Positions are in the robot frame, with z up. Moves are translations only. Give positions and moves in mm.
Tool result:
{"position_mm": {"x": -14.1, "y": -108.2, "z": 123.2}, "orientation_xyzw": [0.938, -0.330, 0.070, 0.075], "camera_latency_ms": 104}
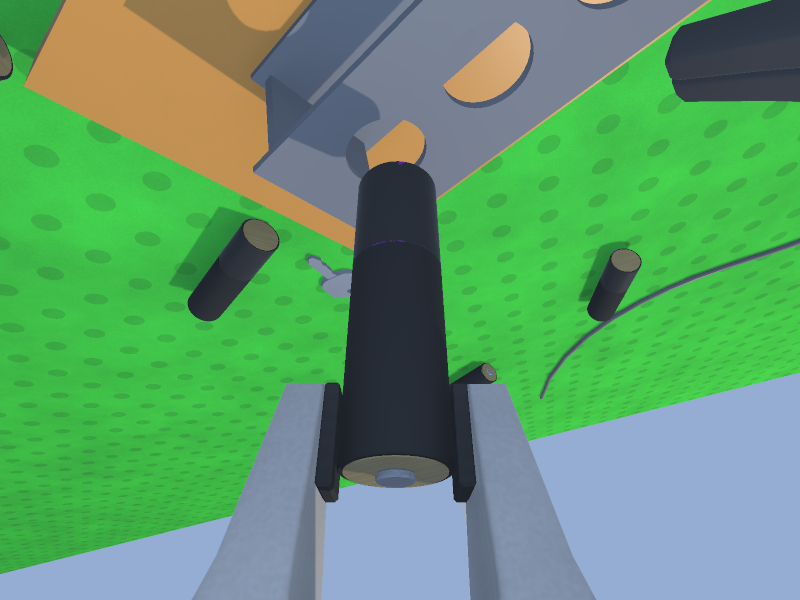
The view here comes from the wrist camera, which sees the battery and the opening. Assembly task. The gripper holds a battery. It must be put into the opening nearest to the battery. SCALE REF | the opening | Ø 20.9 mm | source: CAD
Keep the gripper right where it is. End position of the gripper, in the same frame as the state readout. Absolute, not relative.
{"x": -14.1, "y": -108.2, "z": 123.2}
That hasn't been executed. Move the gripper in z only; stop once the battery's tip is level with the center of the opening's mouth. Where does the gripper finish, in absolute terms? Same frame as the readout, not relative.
{"x": -14.1, "y": -108.2, "z": 108.3}
